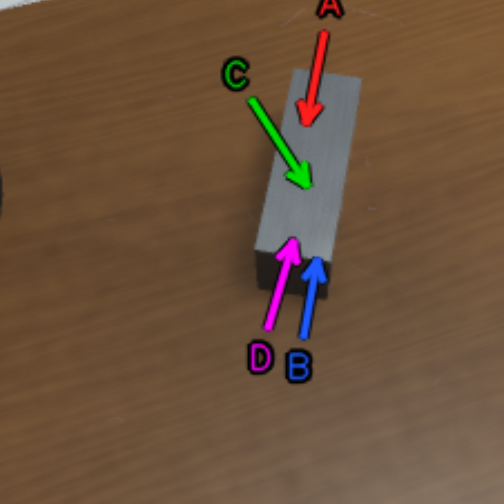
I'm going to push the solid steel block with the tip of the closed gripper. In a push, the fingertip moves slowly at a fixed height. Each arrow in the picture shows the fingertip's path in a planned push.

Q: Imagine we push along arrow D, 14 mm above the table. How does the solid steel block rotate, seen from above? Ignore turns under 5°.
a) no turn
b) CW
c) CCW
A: a
